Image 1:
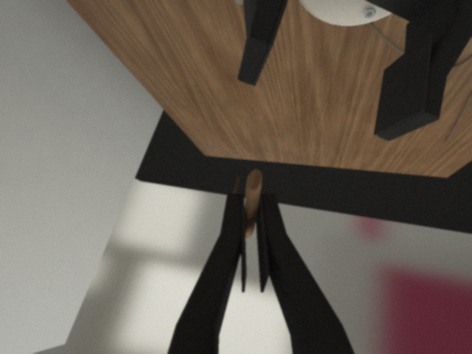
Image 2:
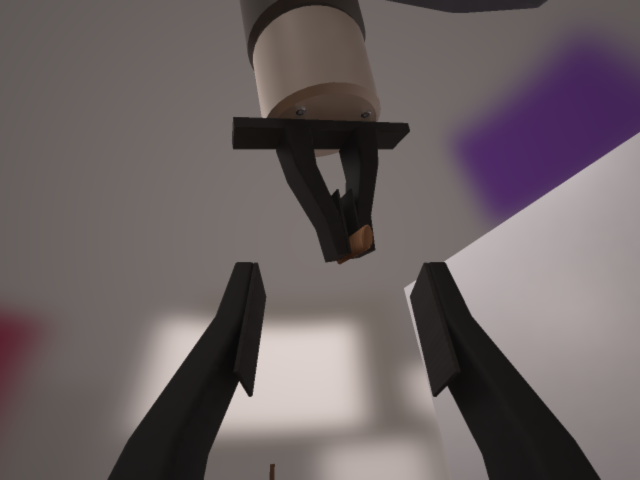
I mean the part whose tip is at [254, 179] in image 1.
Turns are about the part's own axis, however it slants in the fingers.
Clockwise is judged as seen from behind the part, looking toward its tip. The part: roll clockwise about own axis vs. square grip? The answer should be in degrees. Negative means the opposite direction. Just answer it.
-14.6
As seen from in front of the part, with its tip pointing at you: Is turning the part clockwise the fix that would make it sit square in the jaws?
no
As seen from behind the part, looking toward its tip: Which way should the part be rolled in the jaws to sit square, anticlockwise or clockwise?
clockwise
